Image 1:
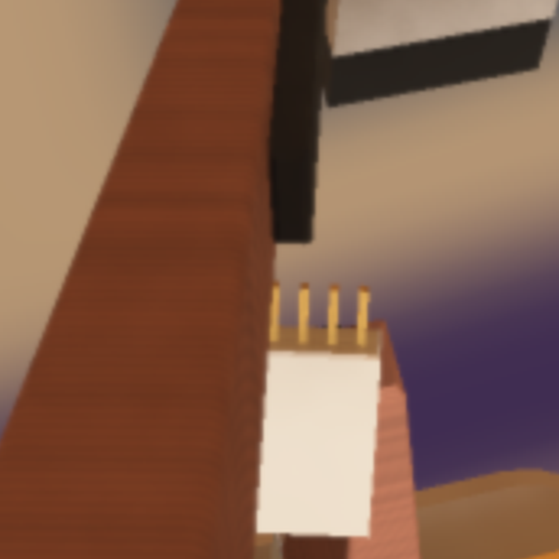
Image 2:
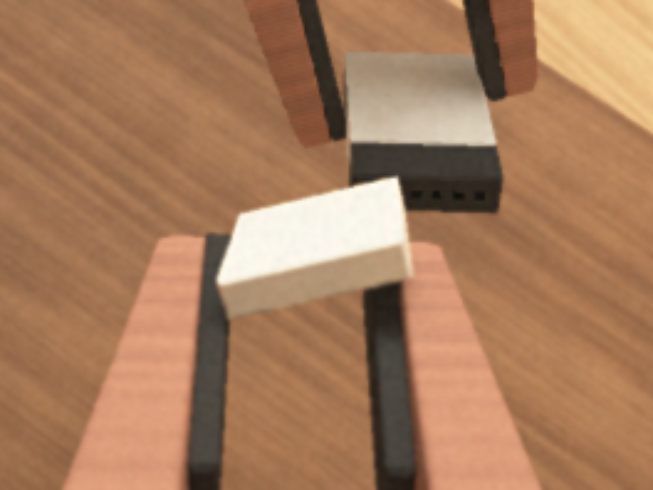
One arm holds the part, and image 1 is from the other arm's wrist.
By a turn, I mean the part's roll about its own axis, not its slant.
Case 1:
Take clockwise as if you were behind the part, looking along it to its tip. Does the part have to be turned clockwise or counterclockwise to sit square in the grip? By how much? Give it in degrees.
Clockwise, 16 degrees

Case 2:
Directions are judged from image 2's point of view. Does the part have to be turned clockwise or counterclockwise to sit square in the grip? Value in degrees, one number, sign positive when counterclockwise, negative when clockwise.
-16
